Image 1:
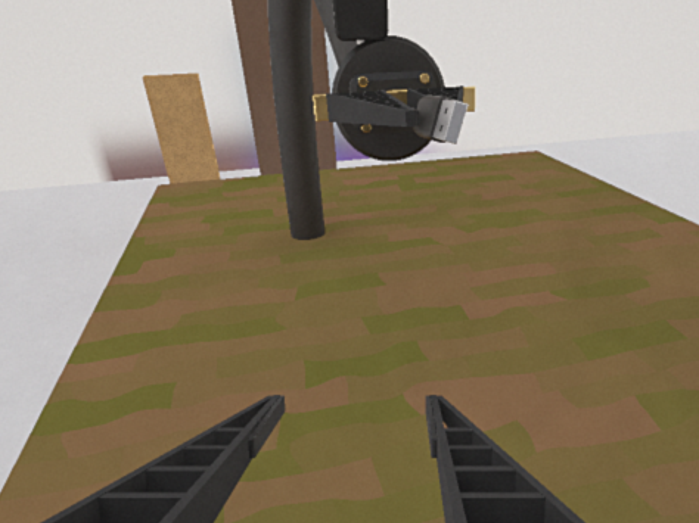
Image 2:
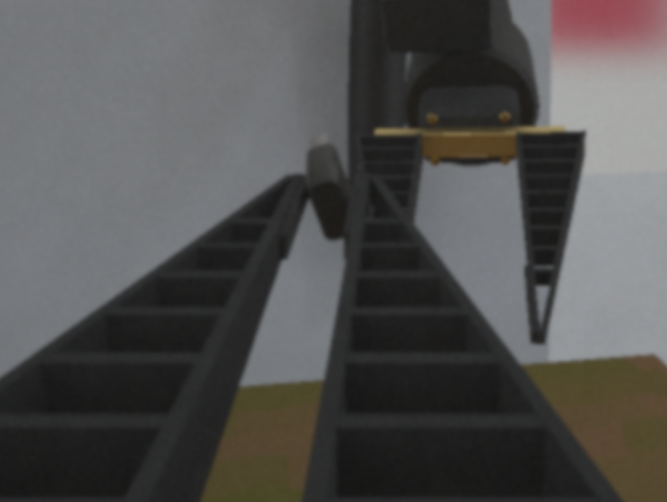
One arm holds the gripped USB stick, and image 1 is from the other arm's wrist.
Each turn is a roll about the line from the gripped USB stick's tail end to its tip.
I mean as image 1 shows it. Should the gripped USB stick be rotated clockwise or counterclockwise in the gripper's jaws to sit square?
Counterclockwise
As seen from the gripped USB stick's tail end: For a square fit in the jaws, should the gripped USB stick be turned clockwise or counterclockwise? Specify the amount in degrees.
19 degrees clockwise
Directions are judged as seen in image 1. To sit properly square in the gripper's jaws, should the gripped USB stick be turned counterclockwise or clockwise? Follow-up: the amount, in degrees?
19 degrees counterclockwise
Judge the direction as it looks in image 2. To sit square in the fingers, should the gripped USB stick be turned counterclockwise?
No
